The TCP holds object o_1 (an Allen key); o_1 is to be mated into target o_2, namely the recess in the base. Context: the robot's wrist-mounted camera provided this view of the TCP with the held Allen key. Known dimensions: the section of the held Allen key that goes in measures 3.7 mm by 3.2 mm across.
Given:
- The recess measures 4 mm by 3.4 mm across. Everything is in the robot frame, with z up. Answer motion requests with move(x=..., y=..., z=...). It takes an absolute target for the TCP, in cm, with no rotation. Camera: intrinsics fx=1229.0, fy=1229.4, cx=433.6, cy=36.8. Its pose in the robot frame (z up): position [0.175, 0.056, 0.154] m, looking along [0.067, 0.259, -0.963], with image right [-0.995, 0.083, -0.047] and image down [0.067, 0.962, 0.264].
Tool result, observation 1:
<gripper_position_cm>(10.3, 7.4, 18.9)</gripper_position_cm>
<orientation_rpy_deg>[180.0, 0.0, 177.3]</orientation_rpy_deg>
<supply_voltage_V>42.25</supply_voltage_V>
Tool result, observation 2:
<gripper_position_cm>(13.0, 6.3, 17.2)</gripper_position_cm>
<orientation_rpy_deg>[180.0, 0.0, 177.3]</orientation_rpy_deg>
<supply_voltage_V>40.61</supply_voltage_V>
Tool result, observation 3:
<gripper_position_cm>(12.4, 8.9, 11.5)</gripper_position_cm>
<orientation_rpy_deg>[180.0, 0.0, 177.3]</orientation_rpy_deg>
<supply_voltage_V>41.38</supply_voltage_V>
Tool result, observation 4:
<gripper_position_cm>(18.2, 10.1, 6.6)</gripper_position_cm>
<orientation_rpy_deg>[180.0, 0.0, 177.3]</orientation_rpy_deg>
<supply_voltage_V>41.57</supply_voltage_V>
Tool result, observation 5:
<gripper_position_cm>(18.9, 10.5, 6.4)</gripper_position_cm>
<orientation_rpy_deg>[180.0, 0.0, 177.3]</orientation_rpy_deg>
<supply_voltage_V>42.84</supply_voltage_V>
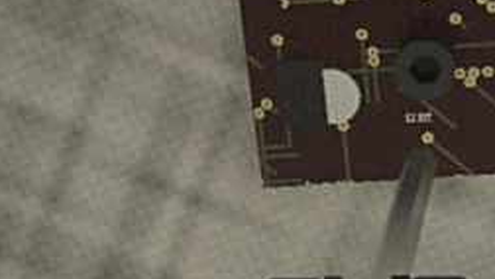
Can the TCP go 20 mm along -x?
move(x=16.9, y=10.5, z=6.4)

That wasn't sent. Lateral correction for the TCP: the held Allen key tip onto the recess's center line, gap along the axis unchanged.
move(x=18.9, y=9.8, z=6.4)
